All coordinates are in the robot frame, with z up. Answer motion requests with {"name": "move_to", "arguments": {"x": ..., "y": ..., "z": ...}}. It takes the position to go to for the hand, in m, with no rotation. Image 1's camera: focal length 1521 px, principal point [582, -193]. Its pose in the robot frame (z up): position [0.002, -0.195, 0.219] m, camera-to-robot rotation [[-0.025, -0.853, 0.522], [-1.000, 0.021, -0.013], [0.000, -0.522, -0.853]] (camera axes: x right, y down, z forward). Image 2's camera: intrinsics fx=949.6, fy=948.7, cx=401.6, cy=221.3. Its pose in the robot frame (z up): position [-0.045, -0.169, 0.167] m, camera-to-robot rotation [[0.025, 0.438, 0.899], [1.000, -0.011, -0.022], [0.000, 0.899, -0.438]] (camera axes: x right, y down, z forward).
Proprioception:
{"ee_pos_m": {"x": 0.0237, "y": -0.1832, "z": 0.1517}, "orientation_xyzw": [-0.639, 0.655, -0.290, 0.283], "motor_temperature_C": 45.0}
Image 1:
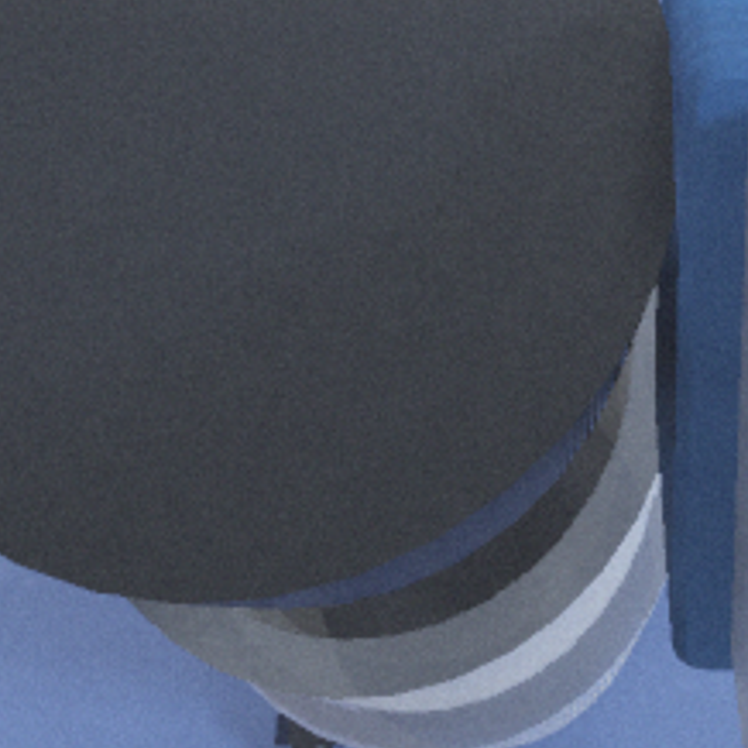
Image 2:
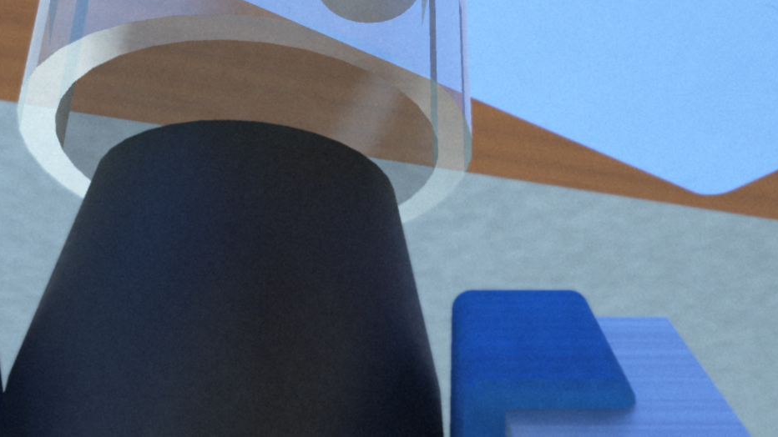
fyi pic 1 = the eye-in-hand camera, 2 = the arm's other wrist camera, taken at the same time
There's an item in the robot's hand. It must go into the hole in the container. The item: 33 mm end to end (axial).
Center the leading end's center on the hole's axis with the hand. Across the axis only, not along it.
{"name": "move_to", "arguments": {"x": 0.0237, "y": -0.1832, "z": 0.1517}}
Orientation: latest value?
[-0.639, 0.655, -0.290, 0.283]
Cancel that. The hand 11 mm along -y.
{"name": "move_to", "arguments": {"x": 0.0237, "y": -0.1942, "z": 0.1517}}
